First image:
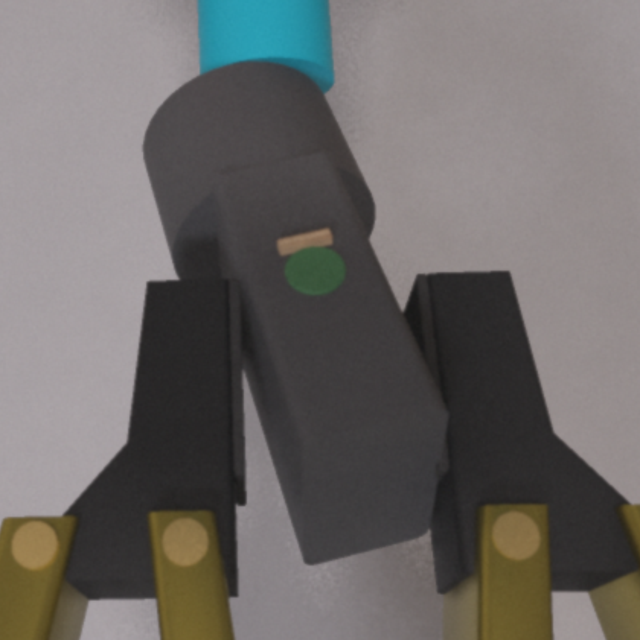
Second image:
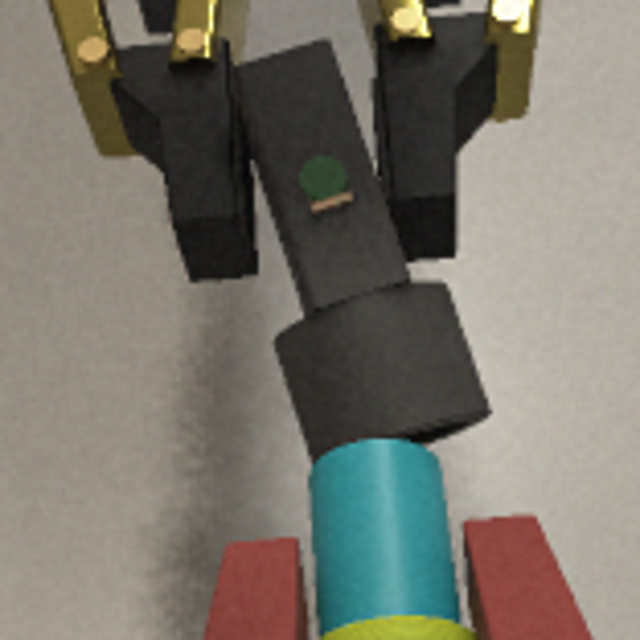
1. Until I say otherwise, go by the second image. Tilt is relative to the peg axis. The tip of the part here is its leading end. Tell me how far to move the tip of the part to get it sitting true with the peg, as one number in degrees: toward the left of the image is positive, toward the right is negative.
12°
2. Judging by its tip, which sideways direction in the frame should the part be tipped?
Left
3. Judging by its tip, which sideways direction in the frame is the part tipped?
Right
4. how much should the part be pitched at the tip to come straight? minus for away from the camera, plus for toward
+27°
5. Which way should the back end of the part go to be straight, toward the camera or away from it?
Away from the camera, by 27°.
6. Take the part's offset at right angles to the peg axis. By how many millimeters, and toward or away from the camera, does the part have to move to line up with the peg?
2.6 mm toward the camera.
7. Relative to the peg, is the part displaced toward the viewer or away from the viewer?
Away from the viewer
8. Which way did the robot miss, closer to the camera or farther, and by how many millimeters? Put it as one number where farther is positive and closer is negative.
+2.6 mm
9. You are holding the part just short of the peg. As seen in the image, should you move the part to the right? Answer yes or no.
No
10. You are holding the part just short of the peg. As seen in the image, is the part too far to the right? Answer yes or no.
Yes
